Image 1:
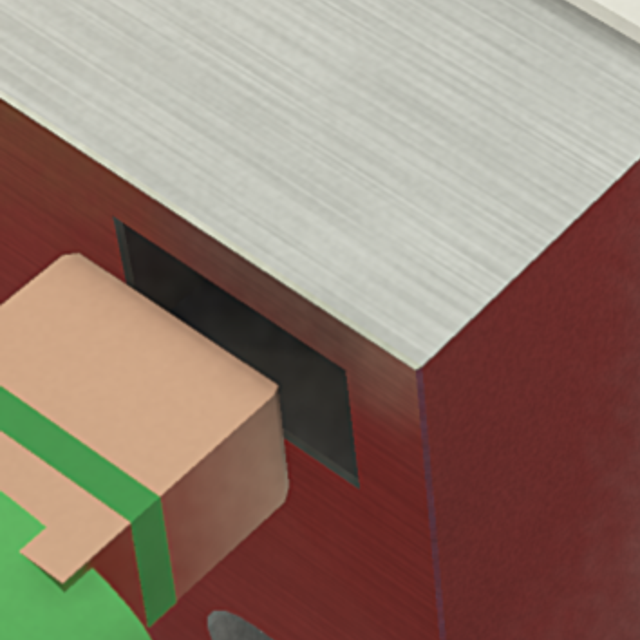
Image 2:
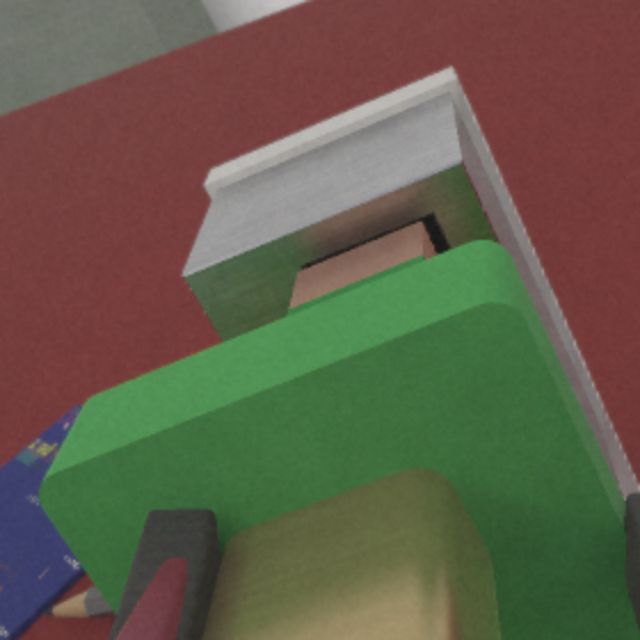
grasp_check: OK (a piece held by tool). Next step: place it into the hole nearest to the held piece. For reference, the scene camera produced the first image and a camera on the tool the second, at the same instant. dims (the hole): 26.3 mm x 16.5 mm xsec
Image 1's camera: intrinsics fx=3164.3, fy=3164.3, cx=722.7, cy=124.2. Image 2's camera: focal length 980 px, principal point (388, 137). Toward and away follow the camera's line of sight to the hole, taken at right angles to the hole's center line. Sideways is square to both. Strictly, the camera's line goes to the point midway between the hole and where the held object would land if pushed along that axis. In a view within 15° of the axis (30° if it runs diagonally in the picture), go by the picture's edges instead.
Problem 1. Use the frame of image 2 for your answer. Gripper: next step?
Swing the piece's back end 2 degrees away from the viewer, pivoting on its tip. Move the piece 1.7 mm to the right and 3.1 mm away from the viewer. Then slide it straight in.

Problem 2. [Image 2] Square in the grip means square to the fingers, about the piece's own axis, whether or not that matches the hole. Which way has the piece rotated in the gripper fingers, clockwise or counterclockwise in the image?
Counterclockwise

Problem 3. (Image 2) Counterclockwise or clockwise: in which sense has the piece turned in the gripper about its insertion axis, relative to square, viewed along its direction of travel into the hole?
Counterclockwise
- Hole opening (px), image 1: (236, 353)
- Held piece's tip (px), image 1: (183, 370)
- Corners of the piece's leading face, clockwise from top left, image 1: (78, 253), (277, 385), (288, 486), (96, 355)
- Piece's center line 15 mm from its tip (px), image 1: (57, 479)
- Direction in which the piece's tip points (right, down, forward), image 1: [0.61, -0.56, 0.56]
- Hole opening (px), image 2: (385, 277)
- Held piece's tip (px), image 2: (376, 278)
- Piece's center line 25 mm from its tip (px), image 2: (371, 351)
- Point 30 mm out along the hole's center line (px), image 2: (384, 370)
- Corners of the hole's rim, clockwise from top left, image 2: (303, 267), (432, 215), (467, 287), (341, 336)
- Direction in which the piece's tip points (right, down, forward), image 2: [0.02, -0.32, 0.95]
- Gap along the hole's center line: 5.9 mm
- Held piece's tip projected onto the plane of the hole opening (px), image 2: (376, 262)
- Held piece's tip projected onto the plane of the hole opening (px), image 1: (231, 327)
